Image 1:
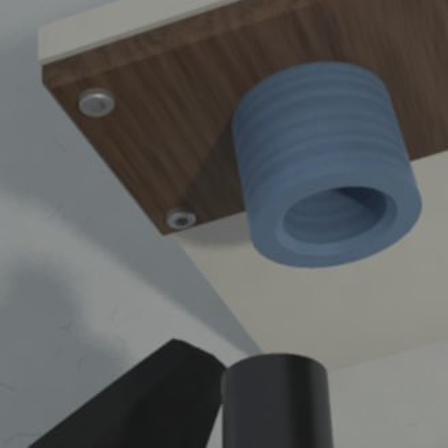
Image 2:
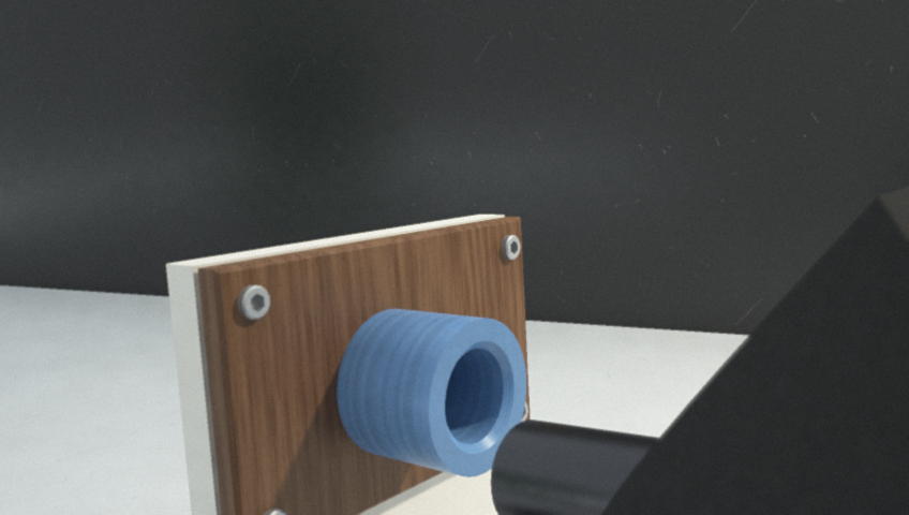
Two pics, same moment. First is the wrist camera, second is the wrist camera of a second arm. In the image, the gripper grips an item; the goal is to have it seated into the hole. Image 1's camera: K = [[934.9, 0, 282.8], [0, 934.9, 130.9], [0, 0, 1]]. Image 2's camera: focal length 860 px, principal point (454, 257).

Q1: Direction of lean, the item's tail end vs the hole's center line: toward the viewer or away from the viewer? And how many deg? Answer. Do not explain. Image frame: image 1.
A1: toward, 4°
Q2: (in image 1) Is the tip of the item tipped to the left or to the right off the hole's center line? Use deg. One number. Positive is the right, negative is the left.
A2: +6
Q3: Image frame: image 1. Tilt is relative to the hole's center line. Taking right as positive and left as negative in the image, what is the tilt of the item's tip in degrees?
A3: 6°
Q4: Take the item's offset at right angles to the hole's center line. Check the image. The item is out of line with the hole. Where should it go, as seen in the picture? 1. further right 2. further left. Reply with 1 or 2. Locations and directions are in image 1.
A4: 1
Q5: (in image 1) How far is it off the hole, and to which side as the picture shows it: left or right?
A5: 12.6 mm to the left
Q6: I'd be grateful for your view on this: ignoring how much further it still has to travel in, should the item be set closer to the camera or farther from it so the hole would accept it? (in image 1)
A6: closer
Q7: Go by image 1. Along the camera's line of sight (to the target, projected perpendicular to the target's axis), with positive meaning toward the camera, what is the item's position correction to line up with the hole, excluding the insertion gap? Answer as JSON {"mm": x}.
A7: {"mm": 6.3}
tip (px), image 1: (274, 378)
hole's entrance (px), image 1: (336, 222)
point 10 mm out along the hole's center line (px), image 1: (351, 284)
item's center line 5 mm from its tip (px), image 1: (276, 413)
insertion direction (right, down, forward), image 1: [-0.17, -0.78, 0.61]
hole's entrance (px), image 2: (481, 397)
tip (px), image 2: (528, 474)
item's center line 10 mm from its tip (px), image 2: (589, 487)
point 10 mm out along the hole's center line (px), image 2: (534, 406)
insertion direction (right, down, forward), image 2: [-0.77, -0.04, 0.64]
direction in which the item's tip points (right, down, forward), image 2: [-0.69, 0.03, 0.72]
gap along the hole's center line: 18.0 mm
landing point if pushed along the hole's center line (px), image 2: (425, 449)
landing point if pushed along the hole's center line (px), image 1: (254, 262)
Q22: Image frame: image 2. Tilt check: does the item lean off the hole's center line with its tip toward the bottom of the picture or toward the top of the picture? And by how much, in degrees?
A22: down, 2°
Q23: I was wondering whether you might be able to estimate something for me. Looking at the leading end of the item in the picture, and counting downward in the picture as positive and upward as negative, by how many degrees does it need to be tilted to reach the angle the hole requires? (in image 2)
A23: -2°
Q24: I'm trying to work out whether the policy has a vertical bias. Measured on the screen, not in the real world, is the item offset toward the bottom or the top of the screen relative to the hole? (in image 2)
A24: Bottom
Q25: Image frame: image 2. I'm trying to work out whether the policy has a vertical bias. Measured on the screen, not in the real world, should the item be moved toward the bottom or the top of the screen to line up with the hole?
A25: Top
